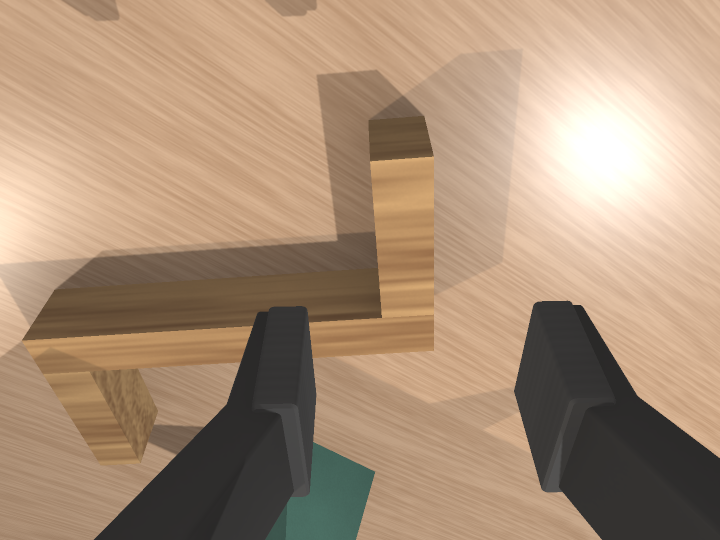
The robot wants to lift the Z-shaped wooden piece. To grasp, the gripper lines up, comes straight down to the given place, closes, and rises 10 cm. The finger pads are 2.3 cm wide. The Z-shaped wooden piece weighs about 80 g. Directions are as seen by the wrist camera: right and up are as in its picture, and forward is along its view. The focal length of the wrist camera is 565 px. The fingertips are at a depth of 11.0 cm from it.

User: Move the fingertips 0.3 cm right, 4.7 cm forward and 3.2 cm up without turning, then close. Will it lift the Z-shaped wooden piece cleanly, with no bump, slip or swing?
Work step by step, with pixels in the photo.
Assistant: Open fingertips: (338, 213) and (485, 210)
Their height above the table: 3.7 cm
Way in: clear.
Between the pads: nothing. They close 0.9 cm short of it.
Answer: No.
